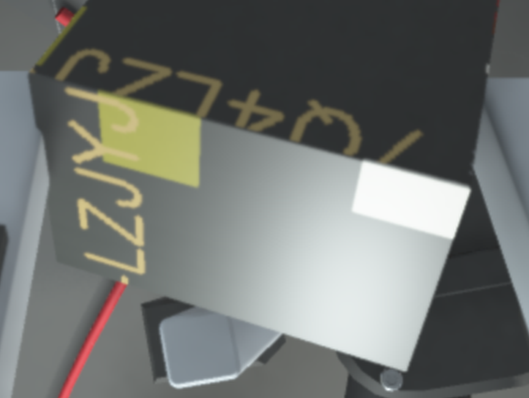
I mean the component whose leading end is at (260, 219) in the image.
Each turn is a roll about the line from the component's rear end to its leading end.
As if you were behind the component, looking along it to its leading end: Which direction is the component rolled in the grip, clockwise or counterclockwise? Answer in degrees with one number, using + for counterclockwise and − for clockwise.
-20

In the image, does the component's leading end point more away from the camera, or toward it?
Away

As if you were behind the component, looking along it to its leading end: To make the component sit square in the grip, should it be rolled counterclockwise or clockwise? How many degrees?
Counterclockwise, 20°

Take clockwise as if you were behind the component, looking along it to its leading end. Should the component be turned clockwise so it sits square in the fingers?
No

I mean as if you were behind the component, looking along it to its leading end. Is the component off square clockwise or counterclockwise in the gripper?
Clockwise
